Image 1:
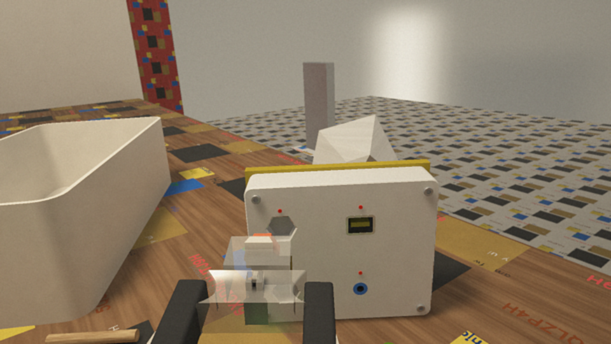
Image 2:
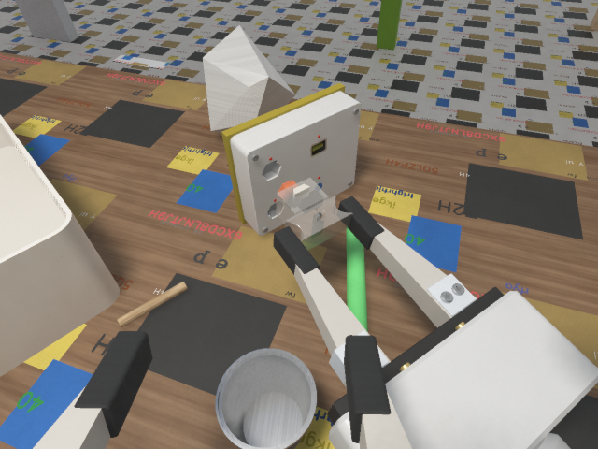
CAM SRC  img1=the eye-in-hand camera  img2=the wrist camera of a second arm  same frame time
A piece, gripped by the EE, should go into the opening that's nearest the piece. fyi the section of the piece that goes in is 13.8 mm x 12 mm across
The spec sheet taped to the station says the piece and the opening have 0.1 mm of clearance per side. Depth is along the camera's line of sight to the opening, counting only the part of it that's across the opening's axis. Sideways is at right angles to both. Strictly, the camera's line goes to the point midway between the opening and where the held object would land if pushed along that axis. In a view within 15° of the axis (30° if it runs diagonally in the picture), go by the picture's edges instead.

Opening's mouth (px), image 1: [281, 228]
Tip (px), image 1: [263, 244]
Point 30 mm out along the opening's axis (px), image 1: [278, 263]
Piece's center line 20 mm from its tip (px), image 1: [258, 277]
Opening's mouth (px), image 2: [271, 170]
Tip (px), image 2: [286, 188]
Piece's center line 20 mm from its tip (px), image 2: [306, 210]
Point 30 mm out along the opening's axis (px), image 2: [299, 196]
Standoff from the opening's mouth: 0.025 m
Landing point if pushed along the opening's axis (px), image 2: [263, 166]
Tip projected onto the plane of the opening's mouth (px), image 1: [268, 217]
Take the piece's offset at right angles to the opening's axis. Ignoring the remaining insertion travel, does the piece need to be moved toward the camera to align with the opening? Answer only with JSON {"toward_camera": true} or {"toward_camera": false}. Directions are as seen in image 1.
{"toward_camera": false}
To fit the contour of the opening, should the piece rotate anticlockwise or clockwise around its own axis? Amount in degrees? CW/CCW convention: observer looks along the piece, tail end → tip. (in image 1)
Anticlockwise, 3°
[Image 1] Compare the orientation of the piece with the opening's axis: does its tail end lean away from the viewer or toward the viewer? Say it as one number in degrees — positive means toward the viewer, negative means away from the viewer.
-6
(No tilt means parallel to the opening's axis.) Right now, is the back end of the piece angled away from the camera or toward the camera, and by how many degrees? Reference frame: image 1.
Away from the camera, 6 degrees
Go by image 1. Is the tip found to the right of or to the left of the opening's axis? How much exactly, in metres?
Left, 0.007 m
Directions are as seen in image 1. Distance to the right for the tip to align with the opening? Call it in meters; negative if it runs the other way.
+0.007
